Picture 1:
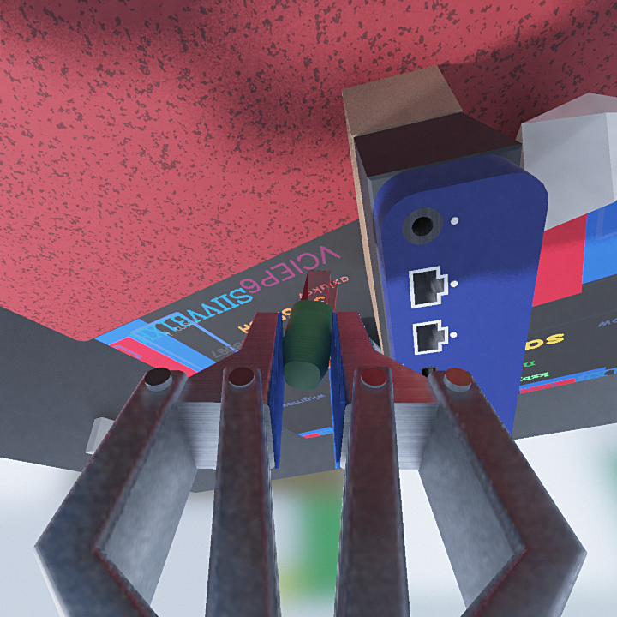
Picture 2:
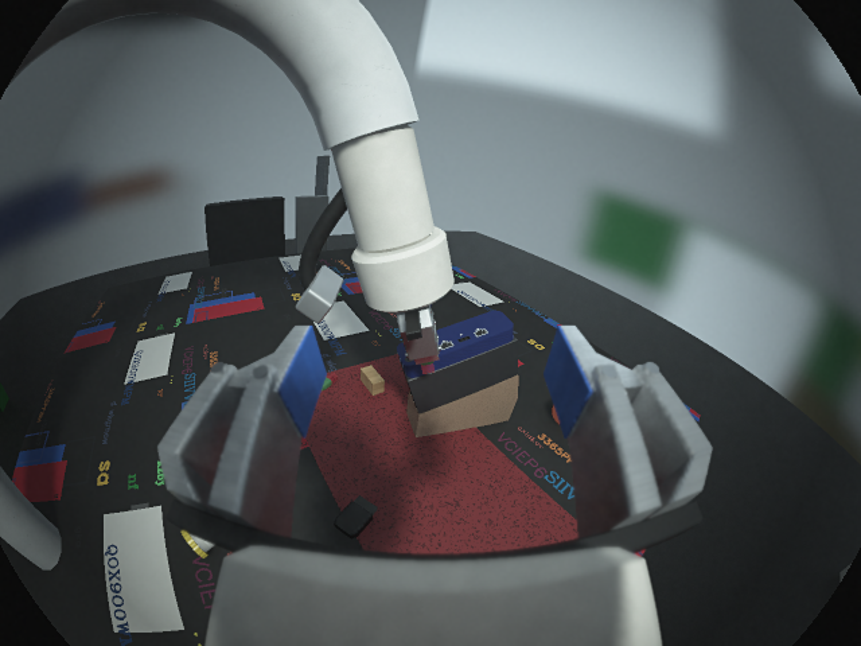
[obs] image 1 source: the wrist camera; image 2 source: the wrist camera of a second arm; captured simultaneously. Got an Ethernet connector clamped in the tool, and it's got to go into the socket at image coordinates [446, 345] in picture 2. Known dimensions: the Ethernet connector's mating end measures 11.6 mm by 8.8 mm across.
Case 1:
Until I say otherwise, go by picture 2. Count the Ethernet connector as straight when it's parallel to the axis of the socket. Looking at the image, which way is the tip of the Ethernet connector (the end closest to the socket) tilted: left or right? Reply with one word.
left
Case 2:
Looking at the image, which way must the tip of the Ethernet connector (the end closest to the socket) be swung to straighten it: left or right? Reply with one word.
right
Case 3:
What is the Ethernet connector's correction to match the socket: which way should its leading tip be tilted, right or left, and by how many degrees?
Right, 4 degrees
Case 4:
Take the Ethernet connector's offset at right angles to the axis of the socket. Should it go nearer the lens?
No
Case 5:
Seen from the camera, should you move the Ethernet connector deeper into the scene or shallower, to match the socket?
Deeper
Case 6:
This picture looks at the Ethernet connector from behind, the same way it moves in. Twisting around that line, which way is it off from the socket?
Clockwise.
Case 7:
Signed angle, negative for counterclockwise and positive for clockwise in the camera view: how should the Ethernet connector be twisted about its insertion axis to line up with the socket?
-13°
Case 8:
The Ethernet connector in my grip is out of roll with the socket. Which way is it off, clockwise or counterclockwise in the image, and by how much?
Clockwise, by 13°.
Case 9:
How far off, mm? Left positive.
24 mm
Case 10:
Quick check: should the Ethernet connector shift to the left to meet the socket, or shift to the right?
It should shift to the right.
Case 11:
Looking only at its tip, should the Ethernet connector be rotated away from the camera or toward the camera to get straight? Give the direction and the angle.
Toward the camera, 7°
